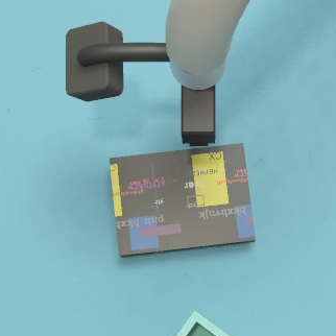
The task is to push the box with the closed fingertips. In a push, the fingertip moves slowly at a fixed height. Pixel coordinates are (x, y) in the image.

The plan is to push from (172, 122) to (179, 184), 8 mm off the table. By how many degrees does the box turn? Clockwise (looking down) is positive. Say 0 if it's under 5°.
0
